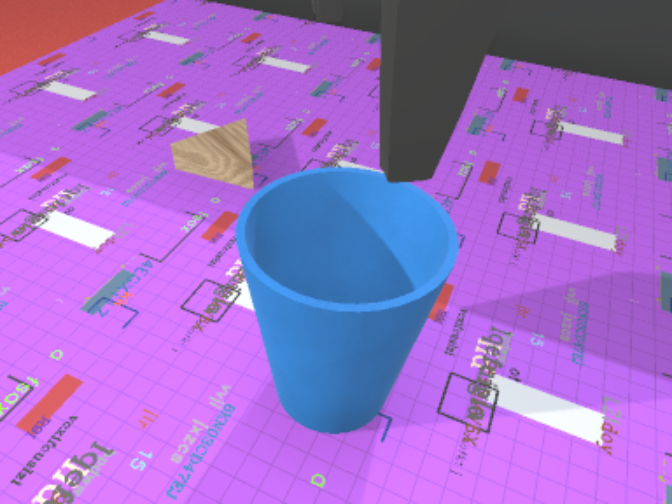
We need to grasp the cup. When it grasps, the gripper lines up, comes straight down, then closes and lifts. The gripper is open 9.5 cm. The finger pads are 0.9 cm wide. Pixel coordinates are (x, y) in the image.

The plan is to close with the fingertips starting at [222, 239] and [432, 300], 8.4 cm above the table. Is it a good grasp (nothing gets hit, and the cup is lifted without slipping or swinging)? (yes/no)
no
